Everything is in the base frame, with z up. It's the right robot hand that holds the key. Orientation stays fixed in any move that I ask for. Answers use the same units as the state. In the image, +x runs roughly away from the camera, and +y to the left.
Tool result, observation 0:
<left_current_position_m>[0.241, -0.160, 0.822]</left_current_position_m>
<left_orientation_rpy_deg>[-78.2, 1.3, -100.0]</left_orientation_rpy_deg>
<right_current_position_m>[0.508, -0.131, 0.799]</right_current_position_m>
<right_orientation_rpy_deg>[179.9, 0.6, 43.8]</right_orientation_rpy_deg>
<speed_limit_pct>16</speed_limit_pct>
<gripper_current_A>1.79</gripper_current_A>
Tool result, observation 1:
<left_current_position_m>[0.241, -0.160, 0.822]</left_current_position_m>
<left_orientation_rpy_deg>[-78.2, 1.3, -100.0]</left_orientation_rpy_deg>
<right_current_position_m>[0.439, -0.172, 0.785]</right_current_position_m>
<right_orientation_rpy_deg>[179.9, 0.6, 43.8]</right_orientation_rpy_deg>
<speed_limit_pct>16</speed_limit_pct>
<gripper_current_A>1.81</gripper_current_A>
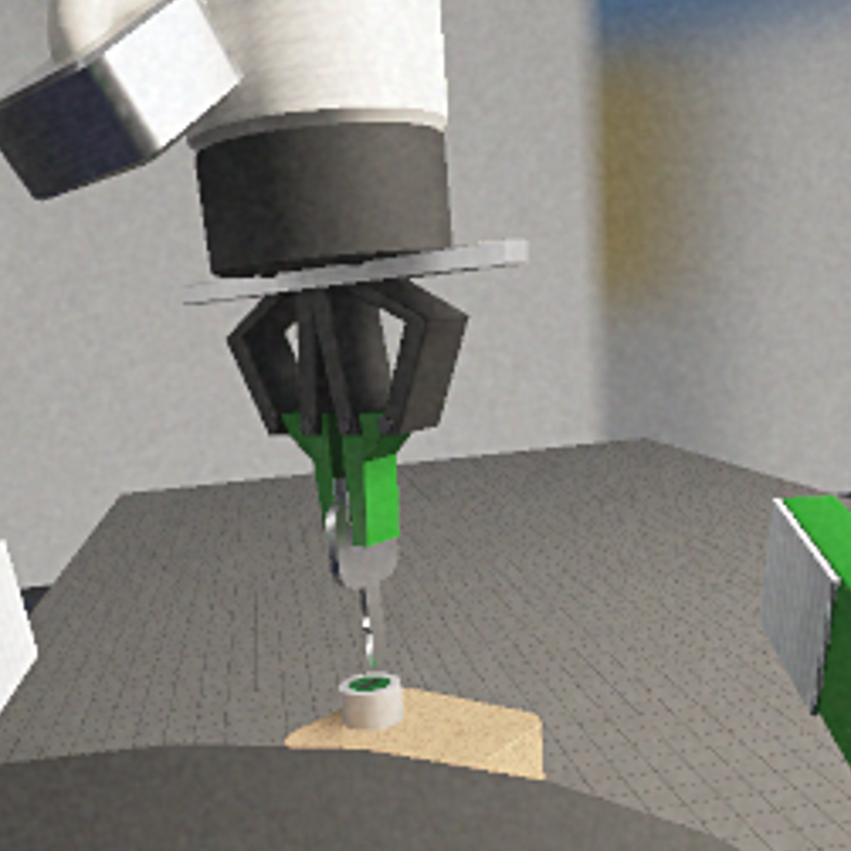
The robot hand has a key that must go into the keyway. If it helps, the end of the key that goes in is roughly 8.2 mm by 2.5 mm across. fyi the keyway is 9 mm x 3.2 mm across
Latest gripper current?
1.81 A
